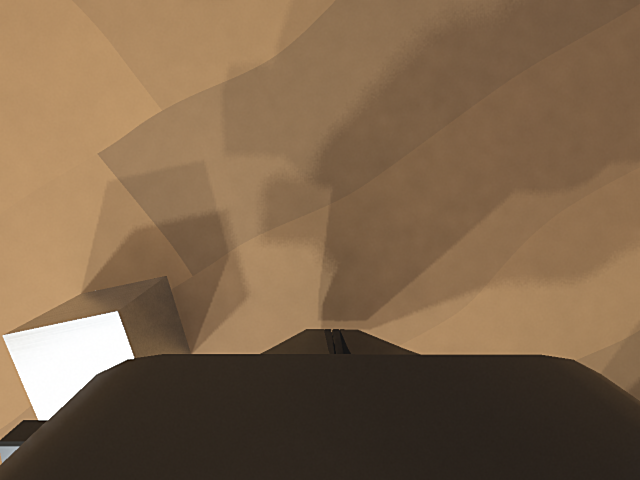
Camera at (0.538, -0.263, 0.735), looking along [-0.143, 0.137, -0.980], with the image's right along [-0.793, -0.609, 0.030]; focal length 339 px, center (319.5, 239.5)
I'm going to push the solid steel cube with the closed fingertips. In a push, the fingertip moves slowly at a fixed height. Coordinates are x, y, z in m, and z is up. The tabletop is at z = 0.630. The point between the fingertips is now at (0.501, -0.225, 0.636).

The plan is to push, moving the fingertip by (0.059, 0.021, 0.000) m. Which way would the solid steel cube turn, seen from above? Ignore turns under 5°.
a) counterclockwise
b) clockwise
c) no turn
a

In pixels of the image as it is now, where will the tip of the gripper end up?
(132, 284)

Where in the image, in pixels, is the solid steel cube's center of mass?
(112, 346)

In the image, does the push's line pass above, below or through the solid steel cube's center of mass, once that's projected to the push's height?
Above it

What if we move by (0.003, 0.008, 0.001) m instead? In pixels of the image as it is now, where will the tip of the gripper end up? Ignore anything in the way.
(308, 354)

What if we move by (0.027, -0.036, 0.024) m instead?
(339, 206)
